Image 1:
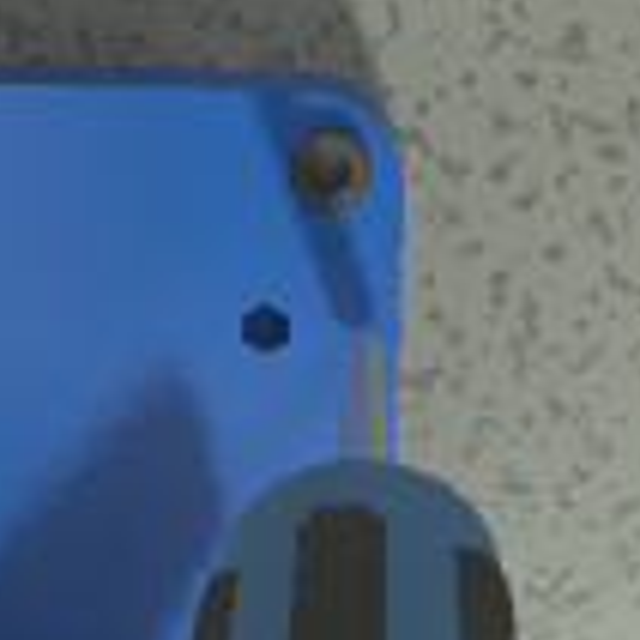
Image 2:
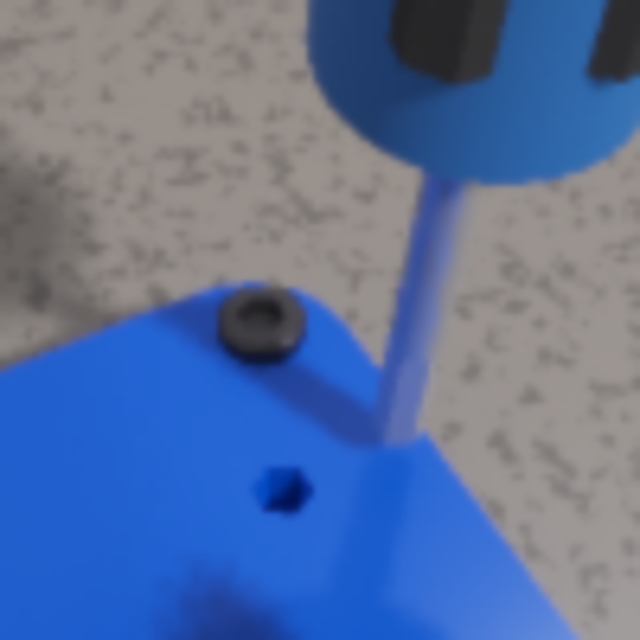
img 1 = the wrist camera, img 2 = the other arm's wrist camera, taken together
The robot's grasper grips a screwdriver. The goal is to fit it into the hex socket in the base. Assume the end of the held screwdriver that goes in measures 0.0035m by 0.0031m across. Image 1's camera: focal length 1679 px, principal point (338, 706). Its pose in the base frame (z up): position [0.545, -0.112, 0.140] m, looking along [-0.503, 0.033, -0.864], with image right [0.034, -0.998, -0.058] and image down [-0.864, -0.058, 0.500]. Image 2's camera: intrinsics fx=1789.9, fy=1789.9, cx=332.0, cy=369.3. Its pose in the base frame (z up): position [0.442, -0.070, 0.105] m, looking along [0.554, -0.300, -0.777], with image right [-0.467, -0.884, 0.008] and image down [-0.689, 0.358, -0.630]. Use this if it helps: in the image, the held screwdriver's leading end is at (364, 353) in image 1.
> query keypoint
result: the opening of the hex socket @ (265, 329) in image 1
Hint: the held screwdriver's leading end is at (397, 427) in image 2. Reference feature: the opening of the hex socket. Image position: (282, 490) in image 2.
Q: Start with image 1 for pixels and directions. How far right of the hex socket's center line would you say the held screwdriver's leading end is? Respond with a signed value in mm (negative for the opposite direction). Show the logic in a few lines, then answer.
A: Tip at (364, 353), hex socket at (265, 329)
Gap along the axis ≈ 2.7 mm
Pushed straight in, it lands at (366, 342)
Its miss has a component of 101.3 px right
Scale that way ≈ 12.53 px/mm
Offset = 101.3 / 12.53 = 8.1 mm
=> 8.1
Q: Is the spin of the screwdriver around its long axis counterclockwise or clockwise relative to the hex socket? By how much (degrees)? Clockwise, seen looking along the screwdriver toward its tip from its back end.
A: Hard to tell from this view: somewhere between 8 degrees clockwise and 25 degrees counterclockwise. A closer look or another angle would help.
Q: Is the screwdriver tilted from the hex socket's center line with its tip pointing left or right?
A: Left
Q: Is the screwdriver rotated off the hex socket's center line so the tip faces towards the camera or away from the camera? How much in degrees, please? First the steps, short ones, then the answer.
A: If it were straight, the screwdriver would be seen about 18° from end-on
It's seen about 24° from end-on
Its back end leans 24 - 18 = 6° away from the camera, so its tip points towards the camera
=> Towards, 6 degrees
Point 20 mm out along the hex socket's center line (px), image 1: (238, 417)
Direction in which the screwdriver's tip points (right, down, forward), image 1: [0.02, -0.59, 0.81]
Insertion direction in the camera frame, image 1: [0.06, -0.50, 0.86]
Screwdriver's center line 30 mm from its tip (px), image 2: (467, 112)
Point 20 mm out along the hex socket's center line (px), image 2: (278, 287)
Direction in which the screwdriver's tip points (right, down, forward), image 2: [-0.09, 0.57, 0.82]
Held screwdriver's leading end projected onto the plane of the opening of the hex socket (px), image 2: (395, 451)
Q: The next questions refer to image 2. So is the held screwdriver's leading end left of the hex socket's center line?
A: No
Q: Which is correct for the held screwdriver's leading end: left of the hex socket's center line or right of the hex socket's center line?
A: Right
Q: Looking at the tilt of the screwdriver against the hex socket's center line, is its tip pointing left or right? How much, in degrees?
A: Left, 5 degrees
